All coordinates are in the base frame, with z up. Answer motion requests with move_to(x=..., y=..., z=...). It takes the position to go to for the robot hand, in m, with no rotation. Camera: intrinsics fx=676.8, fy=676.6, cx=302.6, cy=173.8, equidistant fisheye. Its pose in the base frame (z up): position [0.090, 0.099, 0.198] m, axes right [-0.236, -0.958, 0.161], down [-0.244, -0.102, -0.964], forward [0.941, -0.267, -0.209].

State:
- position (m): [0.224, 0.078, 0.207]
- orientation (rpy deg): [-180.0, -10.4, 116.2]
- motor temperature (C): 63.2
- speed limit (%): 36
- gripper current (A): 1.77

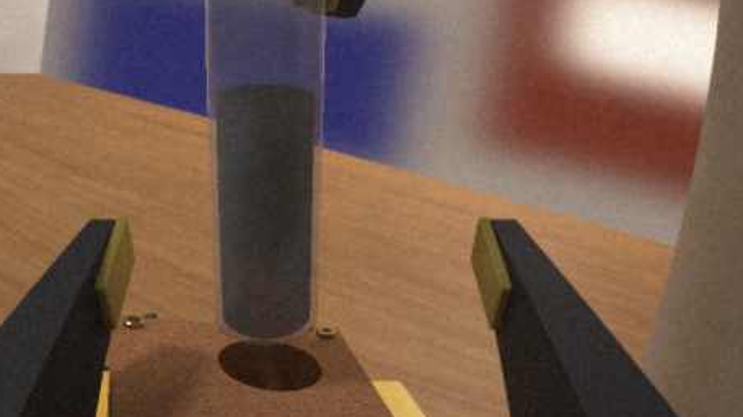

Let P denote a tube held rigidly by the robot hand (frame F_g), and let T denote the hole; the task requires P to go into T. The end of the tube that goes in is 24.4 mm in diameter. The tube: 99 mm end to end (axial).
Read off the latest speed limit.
36%
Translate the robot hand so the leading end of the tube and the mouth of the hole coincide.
move_to(x=0.223, y=0.076, z=0.196)
